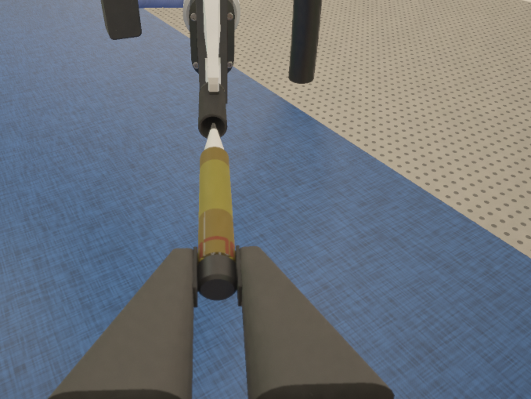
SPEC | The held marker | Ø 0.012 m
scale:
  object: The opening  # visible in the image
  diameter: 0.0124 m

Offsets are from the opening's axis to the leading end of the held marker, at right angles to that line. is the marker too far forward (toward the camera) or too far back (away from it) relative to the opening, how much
too far forward, 11.1 mm
